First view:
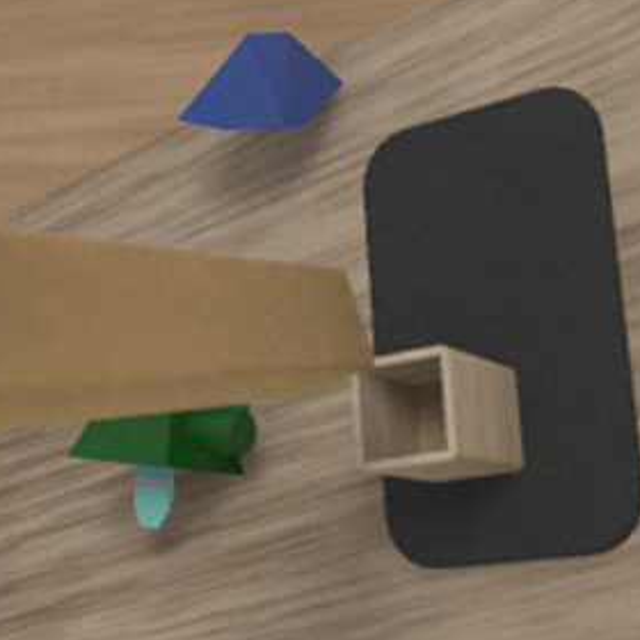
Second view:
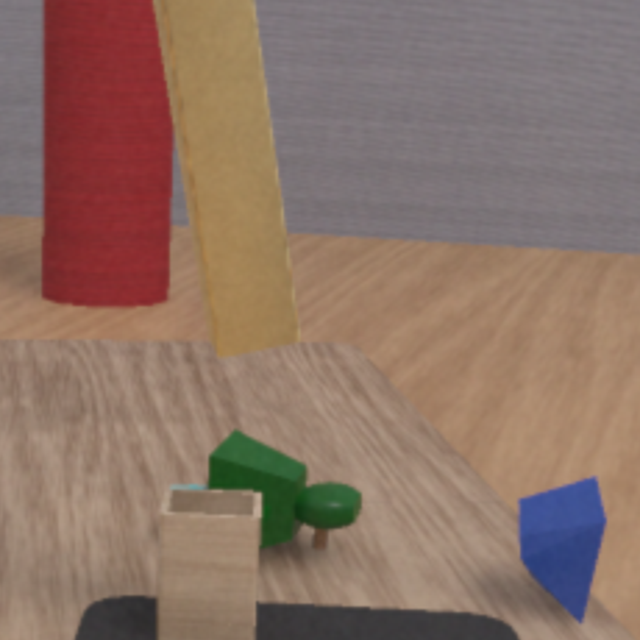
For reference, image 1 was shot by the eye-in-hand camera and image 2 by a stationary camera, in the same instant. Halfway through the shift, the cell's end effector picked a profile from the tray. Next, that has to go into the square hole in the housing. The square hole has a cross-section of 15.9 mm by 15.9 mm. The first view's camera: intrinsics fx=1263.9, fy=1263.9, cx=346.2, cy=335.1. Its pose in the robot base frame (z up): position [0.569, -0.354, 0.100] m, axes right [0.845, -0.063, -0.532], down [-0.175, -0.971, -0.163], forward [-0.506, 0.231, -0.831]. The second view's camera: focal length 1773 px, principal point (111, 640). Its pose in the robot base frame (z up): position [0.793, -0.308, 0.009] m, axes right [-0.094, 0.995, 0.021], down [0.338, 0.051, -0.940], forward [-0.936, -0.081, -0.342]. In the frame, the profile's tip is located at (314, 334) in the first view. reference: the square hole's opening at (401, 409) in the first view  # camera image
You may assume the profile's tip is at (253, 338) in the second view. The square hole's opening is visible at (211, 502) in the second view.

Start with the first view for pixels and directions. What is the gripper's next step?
Swing the profile's rear end 7 deg up in the image and 11 deg away from the camera, pivoting on its tip. Twist it 10 deg clockwise, as seen from its rear end. Move the profile 7.7 mm down in the image and 1.9 mm away from the camera. Then slide it straight in.
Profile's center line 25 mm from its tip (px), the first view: (231, 333)
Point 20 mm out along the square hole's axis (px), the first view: (336, 393)
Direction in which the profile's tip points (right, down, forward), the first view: [0.39, 0.00, 0.92]
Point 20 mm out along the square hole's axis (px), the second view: (216, 398)
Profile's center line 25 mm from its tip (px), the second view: (233, 200)
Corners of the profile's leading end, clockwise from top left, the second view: (207, 334), (287, 318), (302, 341), (219, 358)
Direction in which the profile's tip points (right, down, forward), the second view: [0.18, 0.88, 0.45]
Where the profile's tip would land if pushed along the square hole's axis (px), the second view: (245, 511)
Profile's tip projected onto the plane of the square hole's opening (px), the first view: (423, 366)
